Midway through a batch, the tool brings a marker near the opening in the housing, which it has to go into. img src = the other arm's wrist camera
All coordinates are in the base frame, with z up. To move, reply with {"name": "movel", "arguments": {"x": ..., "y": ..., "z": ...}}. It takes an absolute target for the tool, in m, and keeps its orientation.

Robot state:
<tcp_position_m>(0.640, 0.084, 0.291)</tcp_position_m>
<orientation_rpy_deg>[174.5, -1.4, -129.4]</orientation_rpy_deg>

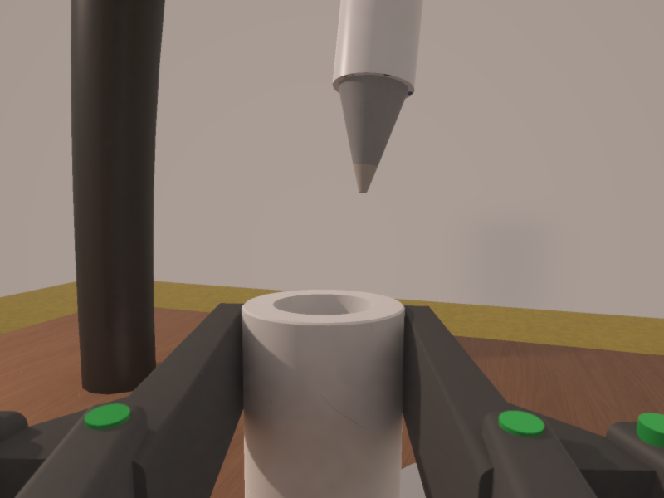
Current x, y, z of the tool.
(0.640, 0.084, 0.291)
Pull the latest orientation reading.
[174.5, -1.4, -129.4]
